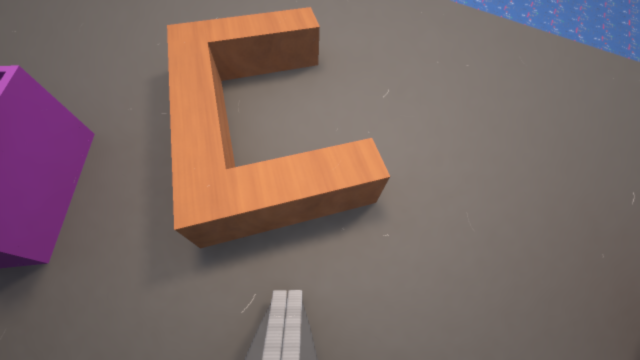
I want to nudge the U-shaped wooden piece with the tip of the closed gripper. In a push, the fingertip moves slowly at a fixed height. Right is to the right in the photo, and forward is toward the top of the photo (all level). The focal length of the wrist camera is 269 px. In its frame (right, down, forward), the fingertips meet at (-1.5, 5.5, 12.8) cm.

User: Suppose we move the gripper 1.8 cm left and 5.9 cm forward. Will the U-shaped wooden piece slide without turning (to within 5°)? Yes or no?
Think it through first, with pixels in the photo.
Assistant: The push goes from (287, 295) to (261, 185).
In the photo, it goes mostly up.
The center of mass is at (244, 111). Projected to the push's height, it's at (247, 122).
The push's line passes through the center of mass.
Pushing up, through the center of mass, slides it with almost no turn.
Answer: Yes
